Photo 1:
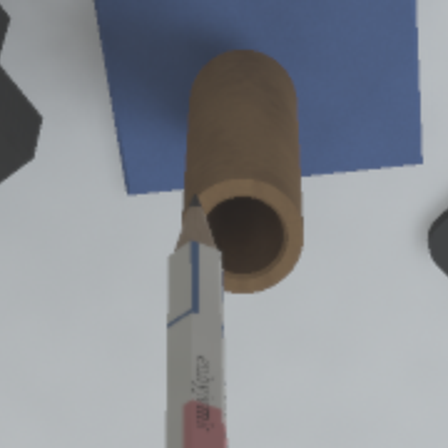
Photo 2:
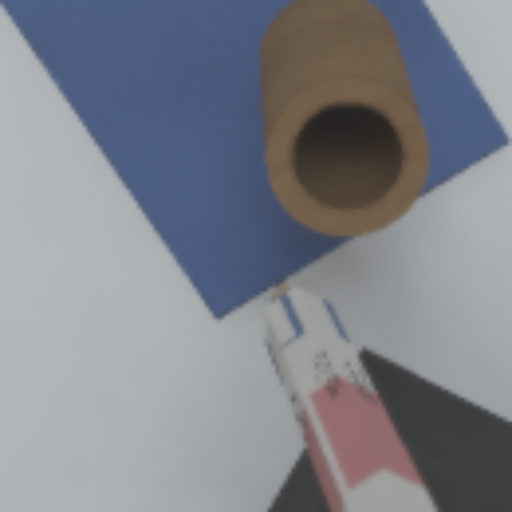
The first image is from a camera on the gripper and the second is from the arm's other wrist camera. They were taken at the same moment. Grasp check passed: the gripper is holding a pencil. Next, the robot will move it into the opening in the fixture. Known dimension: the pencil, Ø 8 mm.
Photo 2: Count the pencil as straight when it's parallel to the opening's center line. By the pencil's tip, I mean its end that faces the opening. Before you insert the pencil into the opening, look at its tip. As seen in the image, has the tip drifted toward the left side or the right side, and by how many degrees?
The left side, 5 degrees
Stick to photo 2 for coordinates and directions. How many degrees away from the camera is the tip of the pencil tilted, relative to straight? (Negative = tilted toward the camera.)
3°
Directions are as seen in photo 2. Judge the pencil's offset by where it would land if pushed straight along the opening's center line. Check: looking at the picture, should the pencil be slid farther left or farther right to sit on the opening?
Farther right
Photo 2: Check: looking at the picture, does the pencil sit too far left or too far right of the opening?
Too far left
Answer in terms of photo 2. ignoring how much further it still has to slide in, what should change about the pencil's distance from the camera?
make it closer
